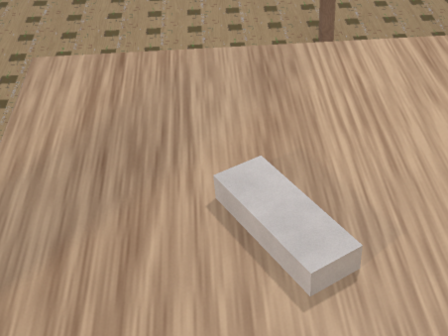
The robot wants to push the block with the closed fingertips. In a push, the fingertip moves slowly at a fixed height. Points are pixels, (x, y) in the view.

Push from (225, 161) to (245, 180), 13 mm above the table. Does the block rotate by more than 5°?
No
